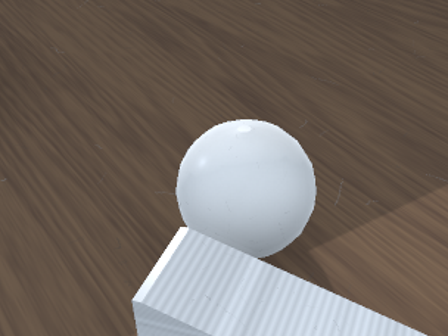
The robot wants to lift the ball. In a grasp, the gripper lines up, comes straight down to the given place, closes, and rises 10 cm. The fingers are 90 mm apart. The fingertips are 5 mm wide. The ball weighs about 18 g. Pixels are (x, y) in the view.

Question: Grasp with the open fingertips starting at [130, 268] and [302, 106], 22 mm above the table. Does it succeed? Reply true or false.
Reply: true
